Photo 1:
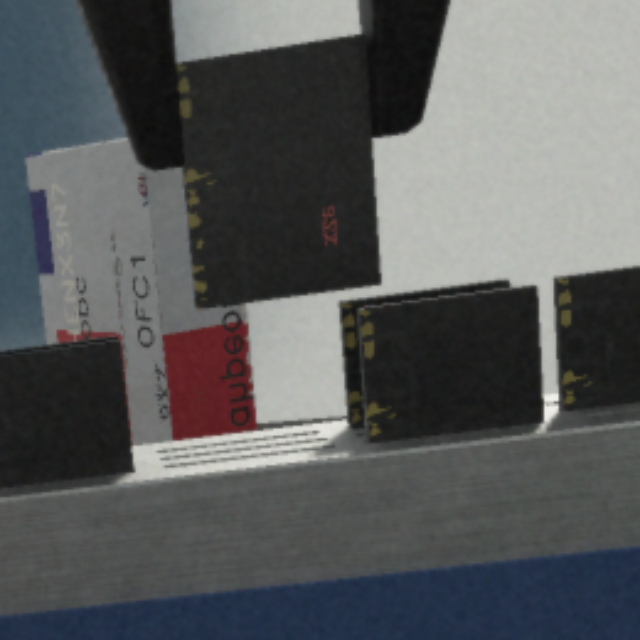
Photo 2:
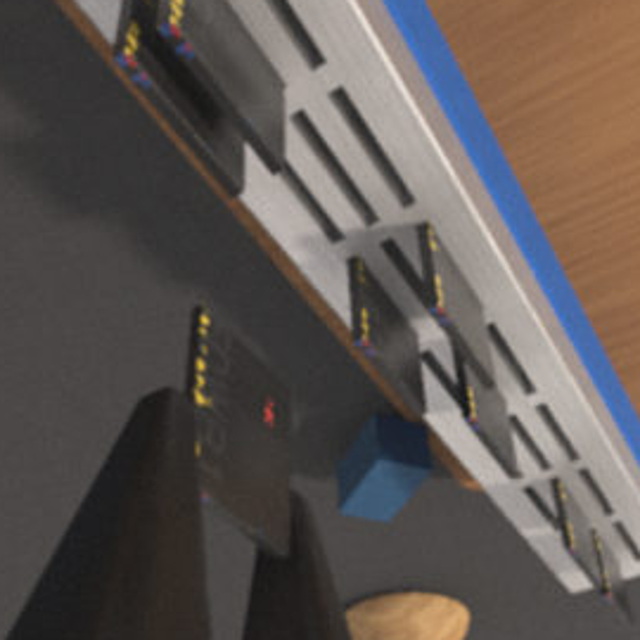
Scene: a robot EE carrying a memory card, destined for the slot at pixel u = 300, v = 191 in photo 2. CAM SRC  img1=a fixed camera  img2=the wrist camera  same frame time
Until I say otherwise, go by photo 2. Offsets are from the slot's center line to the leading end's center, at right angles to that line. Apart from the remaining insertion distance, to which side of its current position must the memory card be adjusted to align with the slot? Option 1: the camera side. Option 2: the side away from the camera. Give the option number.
1
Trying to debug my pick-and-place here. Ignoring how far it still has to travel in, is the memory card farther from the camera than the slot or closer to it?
Farther
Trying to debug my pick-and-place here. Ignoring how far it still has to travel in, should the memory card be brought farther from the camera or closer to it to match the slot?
Closer
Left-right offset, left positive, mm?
9 mm
